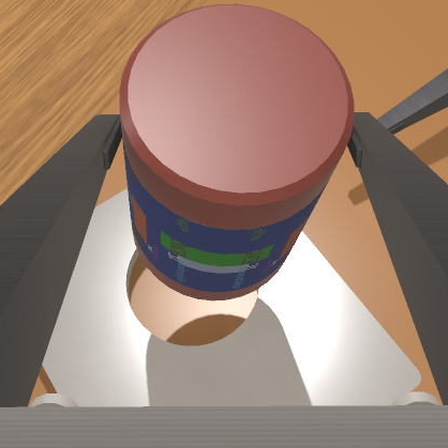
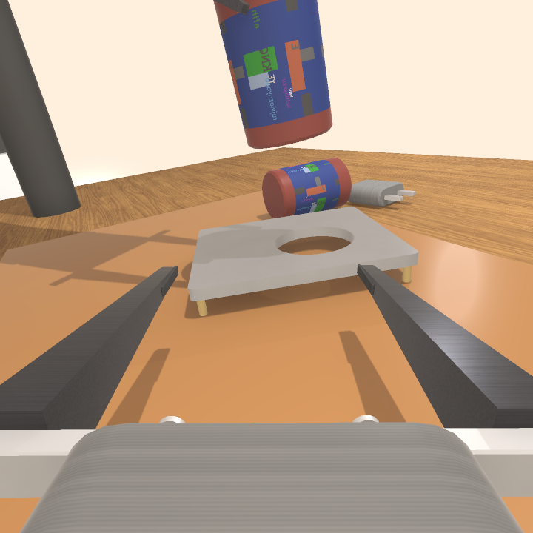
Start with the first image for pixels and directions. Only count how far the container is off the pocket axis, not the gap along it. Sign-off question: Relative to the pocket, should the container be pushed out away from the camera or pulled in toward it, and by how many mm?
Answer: Out away from the camera, 7.4 mm
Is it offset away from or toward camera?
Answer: Toward
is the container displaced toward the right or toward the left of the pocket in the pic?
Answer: toward the right
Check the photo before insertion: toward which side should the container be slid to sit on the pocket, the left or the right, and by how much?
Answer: The left, 10.0 mm
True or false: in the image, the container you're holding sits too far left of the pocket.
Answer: False
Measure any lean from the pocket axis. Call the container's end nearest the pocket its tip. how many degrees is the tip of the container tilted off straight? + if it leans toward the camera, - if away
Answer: -4°
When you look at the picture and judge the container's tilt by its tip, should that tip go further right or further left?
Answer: The tip should go further right.
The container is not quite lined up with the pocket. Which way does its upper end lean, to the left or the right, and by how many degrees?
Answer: To the right, 5°
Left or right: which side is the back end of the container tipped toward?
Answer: Right
